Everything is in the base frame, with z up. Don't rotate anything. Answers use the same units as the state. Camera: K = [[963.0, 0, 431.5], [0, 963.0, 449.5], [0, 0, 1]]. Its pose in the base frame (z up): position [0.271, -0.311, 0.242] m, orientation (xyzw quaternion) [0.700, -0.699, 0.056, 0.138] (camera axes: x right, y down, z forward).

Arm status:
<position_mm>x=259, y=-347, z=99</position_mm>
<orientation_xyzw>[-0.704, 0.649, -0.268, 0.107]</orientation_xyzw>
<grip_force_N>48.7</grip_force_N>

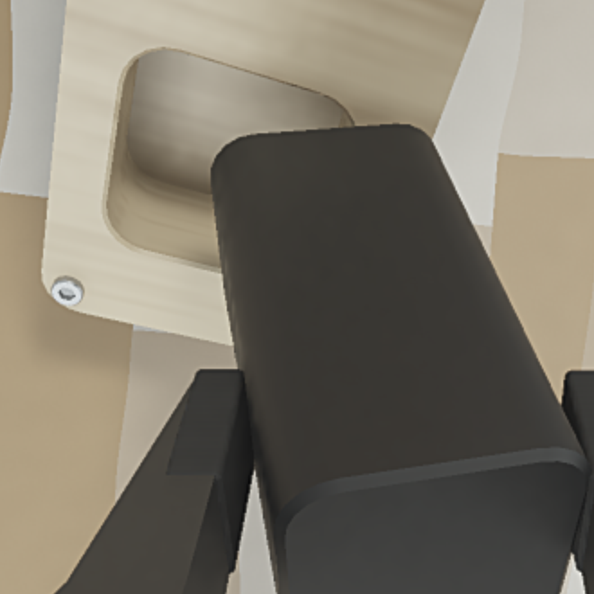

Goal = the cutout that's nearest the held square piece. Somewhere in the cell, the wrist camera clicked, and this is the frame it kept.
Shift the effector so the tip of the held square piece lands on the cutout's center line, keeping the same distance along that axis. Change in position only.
x=3, y=19, z=-1
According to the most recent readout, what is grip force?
48.7 N
